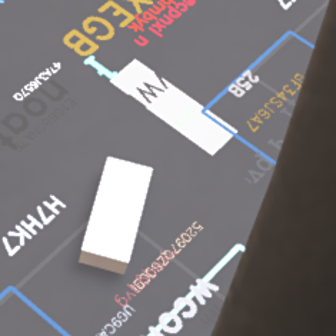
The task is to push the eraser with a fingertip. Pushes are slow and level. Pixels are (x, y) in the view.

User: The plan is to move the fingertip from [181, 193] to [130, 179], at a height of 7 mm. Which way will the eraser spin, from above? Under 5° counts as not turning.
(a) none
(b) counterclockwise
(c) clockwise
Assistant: b
